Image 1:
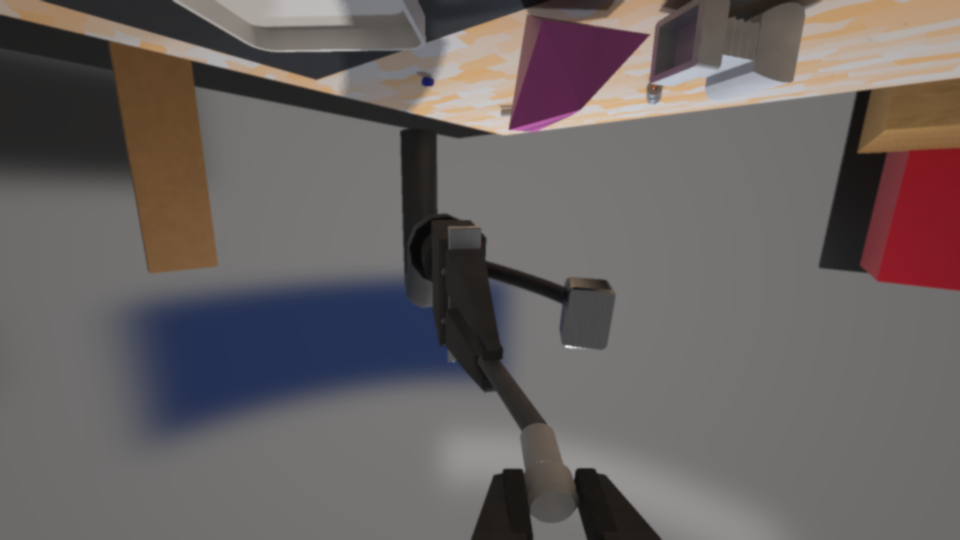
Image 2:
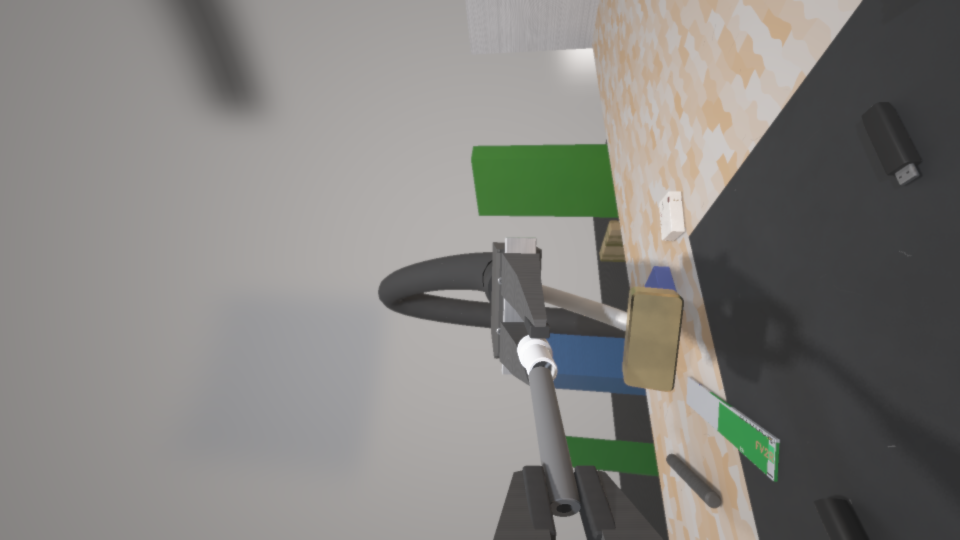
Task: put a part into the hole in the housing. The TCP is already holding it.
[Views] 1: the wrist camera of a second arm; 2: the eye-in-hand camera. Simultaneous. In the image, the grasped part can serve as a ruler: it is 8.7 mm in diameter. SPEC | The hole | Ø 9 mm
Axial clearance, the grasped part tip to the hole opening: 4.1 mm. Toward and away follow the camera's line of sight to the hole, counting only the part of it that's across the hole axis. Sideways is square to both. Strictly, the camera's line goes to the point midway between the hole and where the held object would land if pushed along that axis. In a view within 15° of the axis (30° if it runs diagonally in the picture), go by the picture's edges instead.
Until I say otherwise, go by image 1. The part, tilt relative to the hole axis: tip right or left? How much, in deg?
right, 19 degrees

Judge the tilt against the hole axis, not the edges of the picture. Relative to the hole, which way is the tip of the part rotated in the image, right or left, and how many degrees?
Right, 19 degrees

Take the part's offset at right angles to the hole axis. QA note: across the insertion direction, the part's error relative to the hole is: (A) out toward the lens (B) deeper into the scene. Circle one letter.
B
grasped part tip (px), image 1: (536, 430)
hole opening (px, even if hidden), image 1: (537, 436)
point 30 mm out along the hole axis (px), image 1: (524, 378)
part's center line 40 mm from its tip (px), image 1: (492, 366)
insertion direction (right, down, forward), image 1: [0.02, 0.34, -0.94]
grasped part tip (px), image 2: (540, 375)
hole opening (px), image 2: (542, 371)
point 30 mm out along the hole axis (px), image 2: (561, 416)
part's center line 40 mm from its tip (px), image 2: (559, 483)
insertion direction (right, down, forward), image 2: [-0.01, -0.16, 0.99]
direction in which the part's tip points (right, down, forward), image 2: [0.01, -0.48, 0.88]
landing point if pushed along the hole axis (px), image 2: (538, 370)
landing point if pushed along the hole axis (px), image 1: (538, 440)

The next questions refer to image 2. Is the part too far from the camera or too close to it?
Too close to the camera, by 1.2 mm.

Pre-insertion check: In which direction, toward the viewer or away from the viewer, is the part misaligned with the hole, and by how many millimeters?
Toward the viewer, 1.2 mm

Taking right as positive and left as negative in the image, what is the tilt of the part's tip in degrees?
8°

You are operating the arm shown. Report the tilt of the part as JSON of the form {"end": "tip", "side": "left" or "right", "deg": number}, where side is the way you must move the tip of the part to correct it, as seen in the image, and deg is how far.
{"end": "tip", "side": "left", "deg": 8}
